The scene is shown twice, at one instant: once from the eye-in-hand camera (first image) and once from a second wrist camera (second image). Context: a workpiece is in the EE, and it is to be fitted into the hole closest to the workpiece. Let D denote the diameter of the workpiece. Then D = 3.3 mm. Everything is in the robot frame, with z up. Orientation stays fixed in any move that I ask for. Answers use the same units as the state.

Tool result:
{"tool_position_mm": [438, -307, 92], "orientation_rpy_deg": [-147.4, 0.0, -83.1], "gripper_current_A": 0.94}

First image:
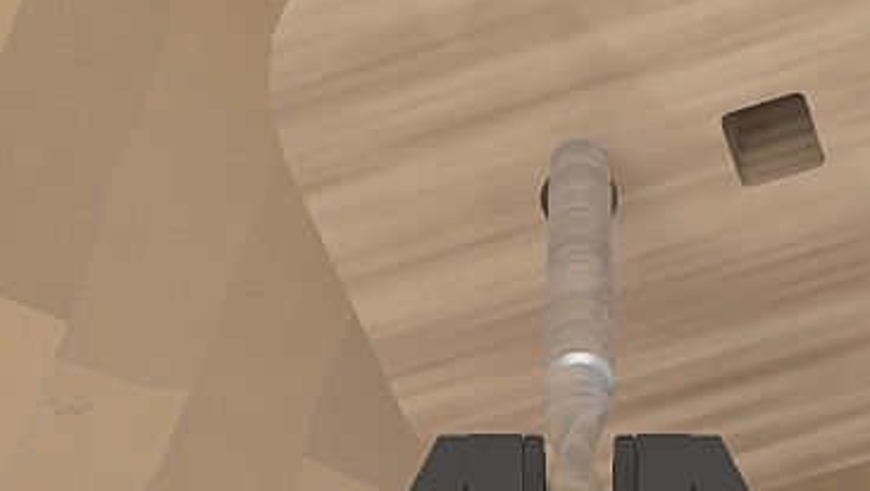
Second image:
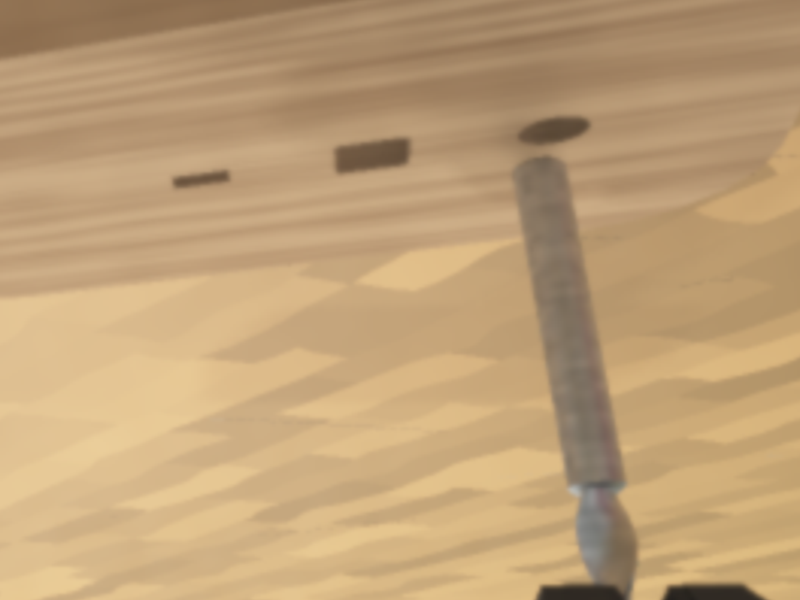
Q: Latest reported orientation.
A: [-147.4, 0.0, -83.1]

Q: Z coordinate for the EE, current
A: 92

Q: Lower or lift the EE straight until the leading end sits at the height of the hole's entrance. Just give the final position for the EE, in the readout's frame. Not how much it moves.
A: [438, -307, 91]
